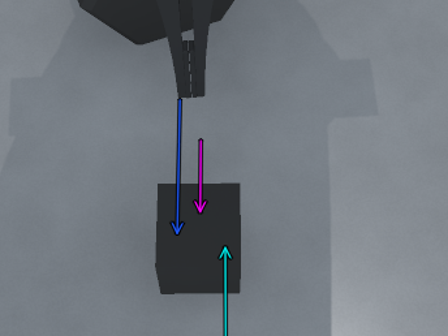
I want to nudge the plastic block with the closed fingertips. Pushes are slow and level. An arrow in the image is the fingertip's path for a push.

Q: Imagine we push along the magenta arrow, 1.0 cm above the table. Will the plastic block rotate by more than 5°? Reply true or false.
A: false
